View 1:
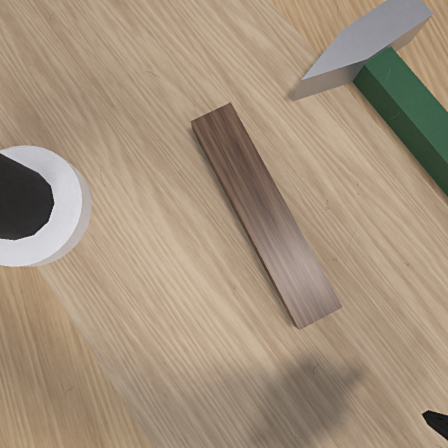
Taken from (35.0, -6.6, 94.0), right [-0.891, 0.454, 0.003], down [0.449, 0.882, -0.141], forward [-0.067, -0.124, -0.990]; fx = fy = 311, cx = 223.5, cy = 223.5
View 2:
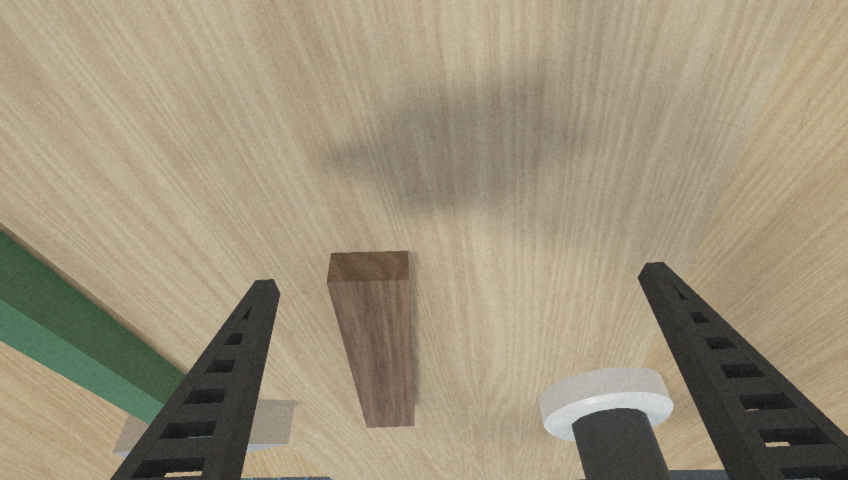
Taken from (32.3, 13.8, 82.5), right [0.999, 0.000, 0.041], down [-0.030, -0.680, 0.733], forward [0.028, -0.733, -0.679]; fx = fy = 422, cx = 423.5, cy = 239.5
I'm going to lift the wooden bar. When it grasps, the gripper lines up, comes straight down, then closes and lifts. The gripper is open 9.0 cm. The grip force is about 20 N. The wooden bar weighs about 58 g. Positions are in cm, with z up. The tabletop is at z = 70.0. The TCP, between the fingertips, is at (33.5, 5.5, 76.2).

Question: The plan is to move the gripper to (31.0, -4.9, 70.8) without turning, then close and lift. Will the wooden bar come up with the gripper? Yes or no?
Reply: Yes
